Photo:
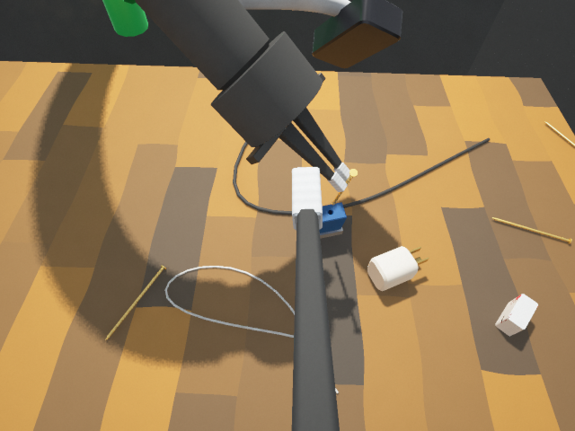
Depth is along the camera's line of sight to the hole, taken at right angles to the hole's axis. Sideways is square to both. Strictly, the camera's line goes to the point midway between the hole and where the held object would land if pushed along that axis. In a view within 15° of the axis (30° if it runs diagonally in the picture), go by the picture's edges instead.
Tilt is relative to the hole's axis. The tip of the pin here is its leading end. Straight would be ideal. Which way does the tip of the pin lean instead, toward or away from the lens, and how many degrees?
Away from the lens, 8°
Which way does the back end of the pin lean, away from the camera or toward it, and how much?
Toward the camera, 8 degrees.
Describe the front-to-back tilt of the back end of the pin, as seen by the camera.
Leaning toward the camera
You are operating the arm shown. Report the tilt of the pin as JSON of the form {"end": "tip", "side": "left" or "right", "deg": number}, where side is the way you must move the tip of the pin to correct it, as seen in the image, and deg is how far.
{"end": "tip", "side": "right", "deg": 4}
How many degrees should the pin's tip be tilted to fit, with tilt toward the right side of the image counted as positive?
4°
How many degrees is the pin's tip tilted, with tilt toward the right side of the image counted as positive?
-4°
